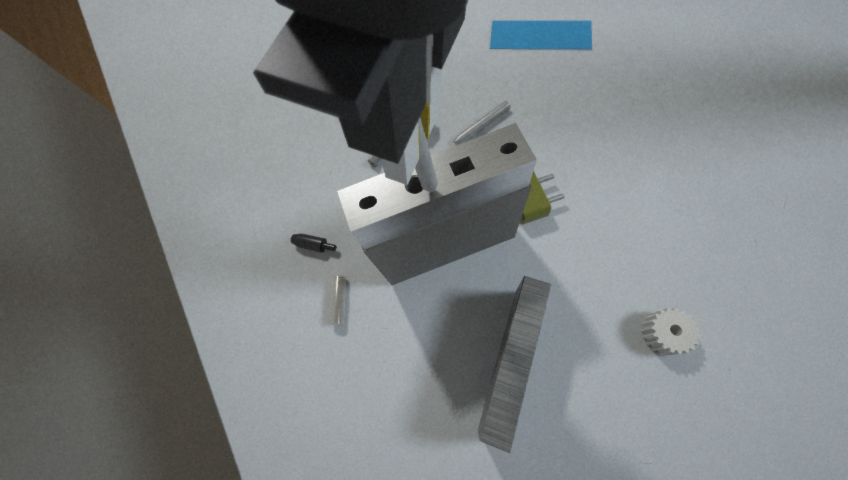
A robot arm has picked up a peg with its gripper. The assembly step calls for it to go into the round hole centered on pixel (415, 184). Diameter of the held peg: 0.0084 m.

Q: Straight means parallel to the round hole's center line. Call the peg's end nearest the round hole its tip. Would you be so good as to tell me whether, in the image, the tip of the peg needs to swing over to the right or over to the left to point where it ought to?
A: It needs to swing 3° over to the left.
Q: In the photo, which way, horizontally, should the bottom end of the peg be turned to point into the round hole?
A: Left
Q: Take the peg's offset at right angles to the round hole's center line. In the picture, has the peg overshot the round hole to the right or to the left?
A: It has overshot to the right.
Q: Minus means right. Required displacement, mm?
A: 7.5 mm
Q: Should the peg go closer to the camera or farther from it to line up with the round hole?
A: Farther
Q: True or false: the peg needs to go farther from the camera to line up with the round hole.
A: True
